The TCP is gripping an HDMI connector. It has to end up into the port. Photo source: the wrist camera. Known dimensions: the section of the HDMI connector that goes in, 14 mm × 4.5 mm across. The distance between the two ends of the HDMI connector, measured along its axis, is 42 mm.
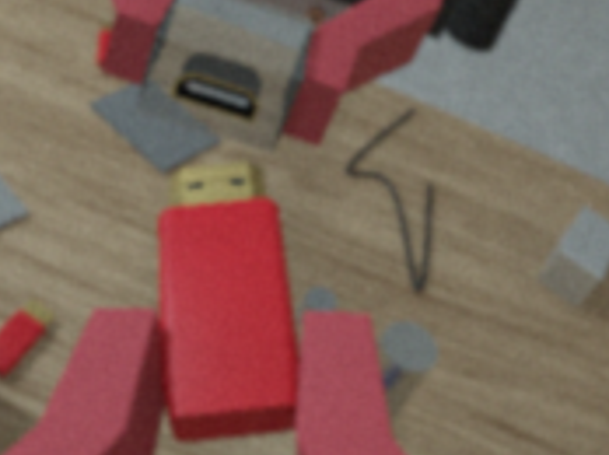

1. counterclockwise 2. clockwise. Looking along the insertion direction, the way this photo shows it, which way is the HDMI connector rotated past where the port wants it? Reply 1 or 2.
1
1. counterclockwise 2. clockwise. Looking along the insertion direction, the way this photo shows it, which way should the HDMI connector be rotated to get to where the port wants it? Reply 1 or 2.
2
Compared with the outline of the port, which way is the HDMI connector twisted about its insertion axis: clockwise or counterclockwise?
It's twisted counterclockwise.
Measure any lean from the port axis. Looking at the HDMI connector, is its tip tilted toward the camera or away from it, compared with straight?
toward
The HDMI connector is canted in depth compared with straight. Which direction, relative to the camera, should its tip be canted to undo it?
Away from the camera
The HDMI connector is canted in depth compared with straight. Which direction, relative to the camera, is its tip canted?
Toward the camera
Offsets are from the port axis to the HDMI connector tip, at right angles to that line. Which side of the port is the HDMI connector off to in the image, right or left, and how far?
Right, 4 mm
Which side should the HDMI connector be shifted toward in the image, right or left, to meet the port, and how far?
Left, 4 mm
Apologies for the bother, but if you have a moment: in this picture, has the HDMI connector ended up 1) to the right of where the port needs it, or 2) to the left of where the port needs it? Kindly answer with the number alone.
1
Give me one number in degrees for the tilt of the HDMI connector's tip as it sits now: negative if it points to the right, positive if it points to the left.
+13°
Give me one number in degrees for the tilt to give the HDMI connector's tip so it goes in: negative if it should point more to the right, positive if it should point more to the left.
-13°
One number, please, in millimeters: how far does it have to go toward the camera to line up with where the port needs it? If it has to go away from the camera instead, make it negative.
-4 mm
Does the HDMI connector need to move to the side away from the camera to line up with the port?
Yes
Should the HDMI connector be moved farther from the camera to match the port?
Yes
